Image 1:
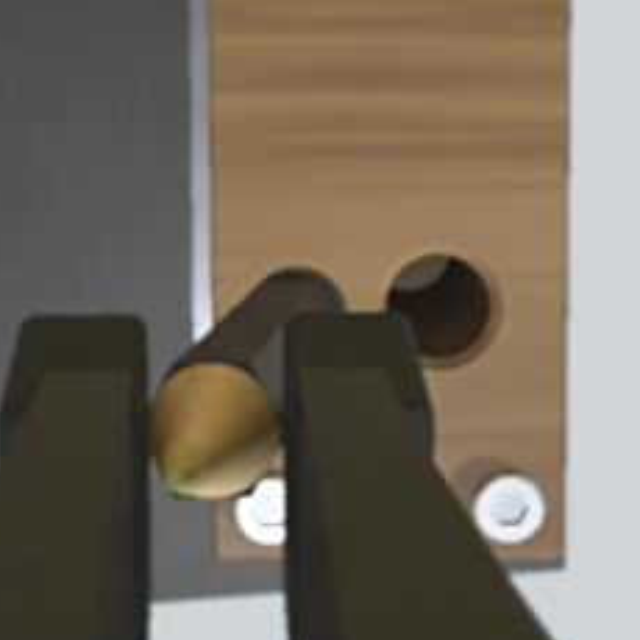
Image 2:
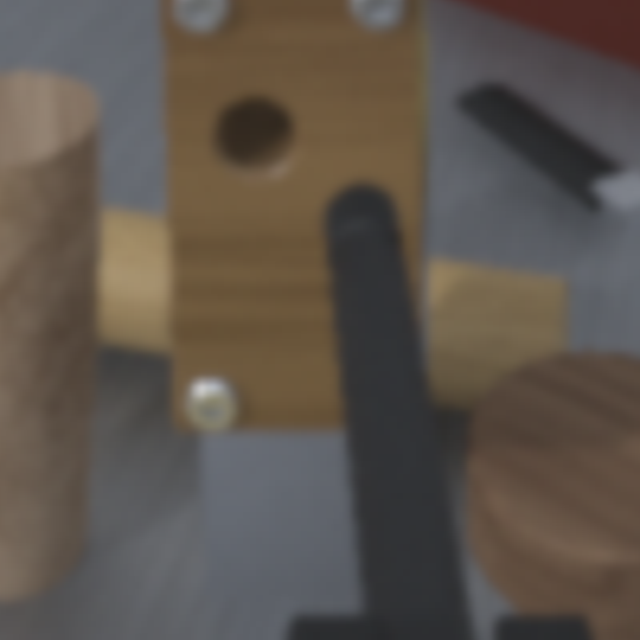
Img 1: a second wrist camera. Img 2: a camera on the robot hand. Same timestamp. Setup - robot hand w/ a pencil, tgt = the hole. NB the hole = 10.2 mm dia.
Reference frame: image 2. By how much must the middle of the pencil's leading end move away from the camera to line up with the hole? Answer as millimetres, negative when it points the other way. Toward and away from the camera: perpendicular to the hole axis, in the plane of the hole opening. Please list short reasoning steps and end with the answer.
Leading end at [359, 211], hole at [256, 139]
Gap along the axis ≈ 14.3 mm
Pushed straight in, it lands at [360, 149]
Its miss has a component of 3.0 px farther from the camera
Scale that way ≈ 7.04 px/mm
Offset = 3.0 / 7.04 = 0.4 mm
Answer: -0.4
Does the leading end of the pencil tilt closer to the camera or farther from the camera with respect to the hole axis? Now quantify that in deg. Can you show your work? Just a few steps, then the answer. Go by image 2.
If it were straight, the pencil would be seen about 32° from end-on
It's seen about 36° from end-on
Its back end leans 36 - 32 = 4° farther from the camera, so its leading end points closer to the camera
Answer: Closer, 4°
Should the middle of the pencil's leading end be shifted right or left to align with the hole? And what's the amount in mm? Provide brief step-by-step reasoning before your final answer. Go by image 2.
Leading end at [359, 211], hole at [256, 139]
Gap along the axis ≈ 14.3 mm
Pushed straight in, it lands at [360, 149]
Its miss has a component of 105.0 px right
Scale that way ≈ 7.56 px/mm
Offset = 105.0 / 7.56 = 13.9 mm
Answer: Left, 13.9 mm
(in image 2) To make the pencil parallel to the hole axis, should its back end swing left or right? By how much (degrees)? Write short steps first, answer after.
Leading end at [359, 211]
50 mm back along its center line: [411, 569]
If it were straight, that would be at [355, 536]
The difference has a component of 58.6 px right
At about 11.38 px/mm, that's 58.6 / 11.38 = 5.1 mm
Its back end leans asin(5.1 / 50) = 6° that way, so its leading end points left
Answer: Left, 6°
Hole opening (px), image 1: [438, 308]
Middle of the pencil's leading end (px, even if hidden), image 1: [298, 316]
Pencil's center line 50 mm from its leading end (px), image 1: [244, 388]
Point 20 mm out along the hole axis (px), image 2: [242, 226]
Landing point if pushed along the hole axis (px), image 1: [294, 291]
